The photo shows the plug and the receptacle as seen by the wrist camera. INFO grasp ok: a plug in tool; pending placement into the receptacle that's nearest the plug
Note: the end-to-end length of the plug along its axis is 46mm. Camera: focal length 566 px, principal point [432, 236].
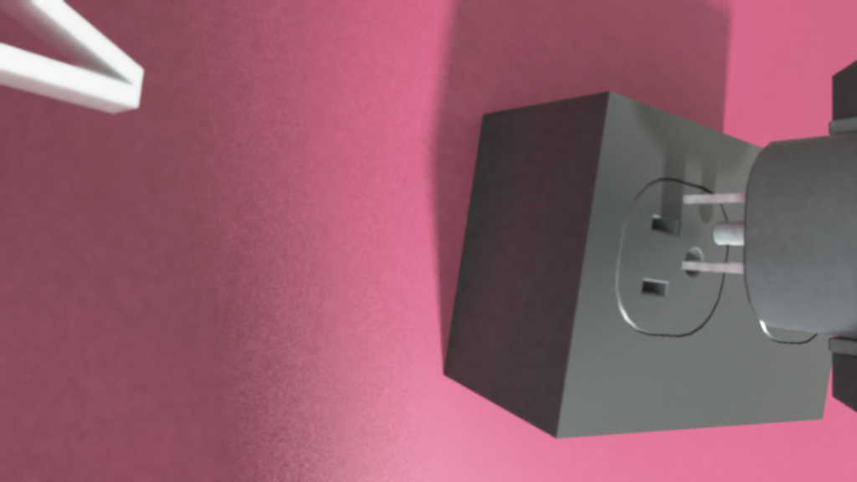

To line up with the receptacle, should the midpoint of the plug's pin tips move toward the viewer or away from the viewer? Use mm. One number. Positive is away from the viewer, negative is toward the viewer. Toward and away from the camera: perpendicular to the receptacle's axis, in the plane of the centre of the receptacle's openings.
-2.5
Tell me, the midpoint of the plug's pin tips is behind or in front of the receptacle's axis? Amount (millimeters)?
Behind, 2.5 mm
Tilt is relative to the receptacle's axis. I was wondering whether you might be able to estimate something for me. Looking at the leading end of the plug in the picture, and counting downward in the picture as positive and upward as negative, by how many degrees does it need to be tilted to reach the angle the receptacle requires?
-4°
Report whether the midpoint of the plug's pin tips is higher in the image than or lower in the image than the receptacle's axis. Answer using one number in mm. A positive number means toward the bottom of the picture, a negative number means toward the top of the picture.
-6.0
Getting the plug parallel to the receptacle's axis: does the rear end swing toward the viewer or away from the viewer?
Toward
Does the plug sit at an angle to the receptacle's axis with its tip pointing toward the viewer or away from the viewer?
Toward
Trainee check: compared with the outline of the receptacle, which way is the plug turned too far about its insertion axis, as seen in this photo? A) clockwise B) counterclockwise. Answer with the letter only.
B
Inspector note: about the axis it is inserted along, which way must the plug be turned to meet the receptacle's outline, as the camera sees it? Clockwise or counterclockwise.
clockwise
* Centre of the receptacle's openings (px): [676, 259]
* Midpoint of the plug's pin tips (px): [702, 232]
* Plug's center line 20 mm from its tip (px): [815, 234]
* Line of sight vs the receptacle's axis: 54°
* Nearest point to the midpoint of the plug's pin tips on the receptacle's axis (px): [690, 261]
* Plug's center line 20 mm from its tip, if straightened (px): [808, 241]
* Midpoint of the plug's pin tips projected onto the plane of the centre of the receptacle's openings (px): [687, 231]
